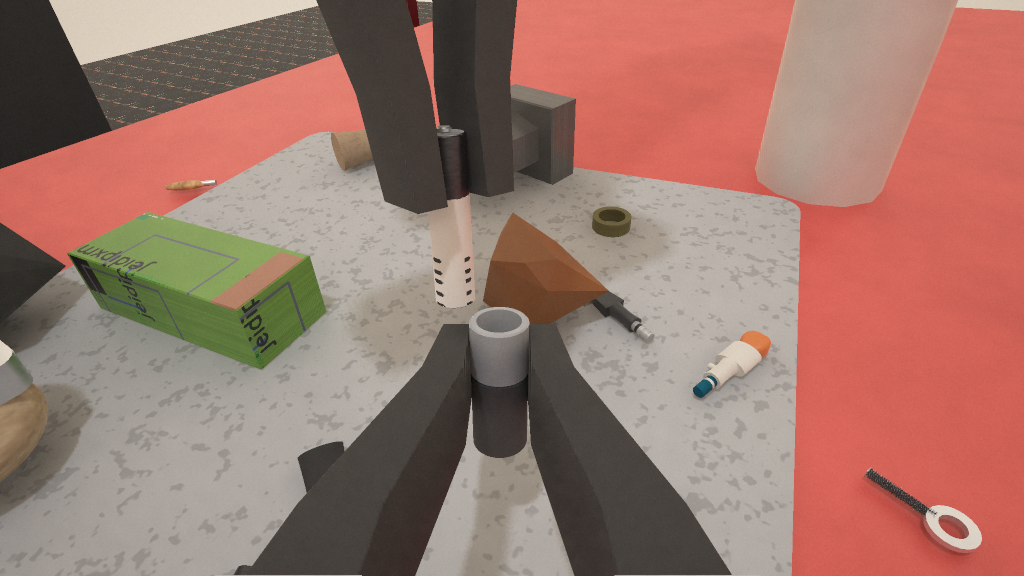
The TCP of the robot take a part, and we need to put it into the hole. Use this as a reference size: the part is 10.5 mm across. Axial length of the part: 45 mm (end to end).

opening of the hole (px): (499, 320)
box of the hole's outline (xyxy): [476, 309, 521, 332]
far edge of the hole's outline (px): (498, 309)
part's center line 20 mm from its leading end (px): (450, 229)
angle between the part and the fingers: 6°
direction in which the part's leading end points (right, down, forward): [0.02, 0.90, 0.43]
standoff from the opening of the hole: 2 mm
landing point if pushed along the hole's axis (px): (456, 306)
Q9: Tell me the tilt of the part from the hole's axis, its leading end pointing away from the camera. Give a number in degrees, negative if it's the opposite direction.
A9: -1
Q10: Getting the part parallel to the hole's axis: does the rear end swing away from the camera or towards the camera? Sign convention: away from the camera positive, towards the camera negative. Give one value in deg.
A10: -1
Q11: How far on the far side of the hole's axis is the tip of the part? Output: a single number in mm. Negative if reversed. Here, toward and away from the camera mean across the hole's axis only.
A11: +8
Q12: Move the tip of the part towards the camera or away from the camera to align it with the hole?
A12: towards
